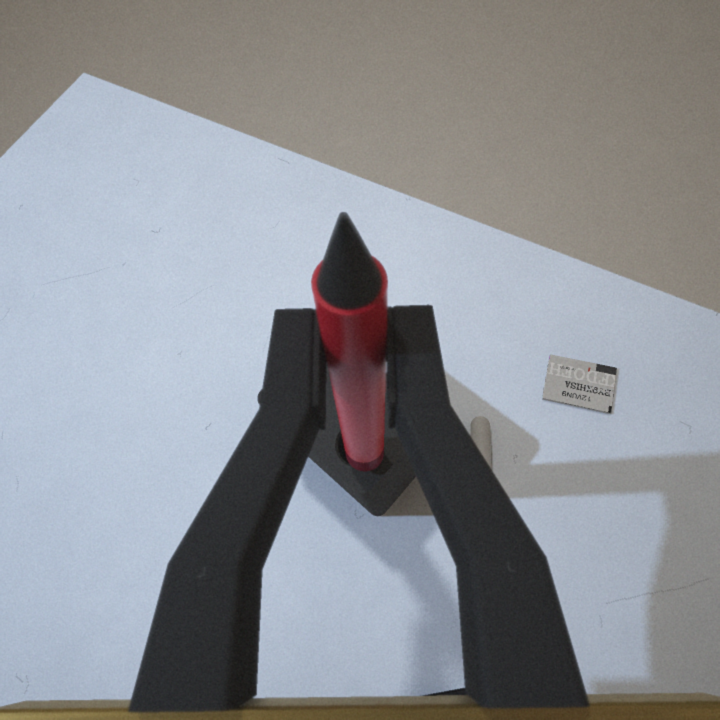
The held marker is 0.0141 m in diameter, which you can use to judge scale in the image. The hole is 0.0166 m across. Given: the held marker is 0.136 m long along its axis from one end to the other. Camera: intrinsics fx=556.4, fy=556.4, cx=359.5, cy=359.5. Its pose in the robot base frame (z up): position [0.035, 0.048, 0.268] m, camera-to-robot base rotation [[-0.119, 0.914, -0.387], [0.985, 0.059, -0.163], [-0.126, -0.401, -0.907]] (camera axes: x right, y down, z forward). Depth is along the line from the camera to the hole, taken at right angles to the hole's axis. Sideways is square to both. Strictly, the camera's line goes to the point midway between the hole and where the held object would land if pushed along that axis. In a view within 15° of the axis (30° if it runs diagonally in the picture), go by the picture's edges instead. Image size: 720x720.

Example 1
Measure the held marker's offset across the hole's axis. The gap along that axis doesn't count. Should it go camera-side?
No.
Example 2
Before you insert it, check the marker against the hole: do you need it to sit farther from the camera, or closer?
Farther
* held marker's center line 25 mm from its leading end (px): (363, 433)
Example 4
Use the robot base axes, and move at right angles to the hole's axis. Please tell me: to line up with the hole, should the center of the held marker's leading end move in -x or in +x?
-x
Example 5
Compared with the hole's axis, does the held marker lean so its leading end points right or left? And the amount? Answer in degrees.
5.4° left
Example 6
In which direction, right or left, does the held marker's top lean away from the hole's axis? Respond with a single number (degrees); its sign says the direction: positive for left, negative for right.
-5.4
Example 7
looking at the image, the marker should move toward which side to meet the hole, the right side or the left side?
the left side
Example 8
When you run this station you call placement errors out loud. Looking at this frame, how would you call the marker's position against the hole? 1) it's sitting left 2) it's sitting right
2
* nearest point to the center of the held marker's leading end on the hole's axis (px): (356, 440)
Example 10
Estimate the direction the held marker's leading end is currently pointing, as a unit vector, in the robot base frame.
[0.03, -0.09, -1.00]
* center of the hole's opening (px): (358, 444)
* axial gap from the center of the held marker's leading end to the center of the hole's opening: 5.0 mm
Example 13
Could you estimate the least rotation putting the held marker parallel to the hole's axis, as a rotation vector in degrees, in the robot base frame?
[5, 2, 0]
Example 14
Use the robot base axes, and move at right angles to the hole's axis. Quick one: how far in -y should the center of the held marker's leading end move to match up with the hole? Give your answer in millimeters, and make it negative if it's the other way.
3.7
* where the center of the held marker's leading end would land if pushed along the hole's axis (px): (366, 456)
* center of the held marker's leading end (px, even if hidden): (364, 453)
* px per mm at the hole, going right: 2.6
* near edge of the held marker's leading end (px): (371, 467)
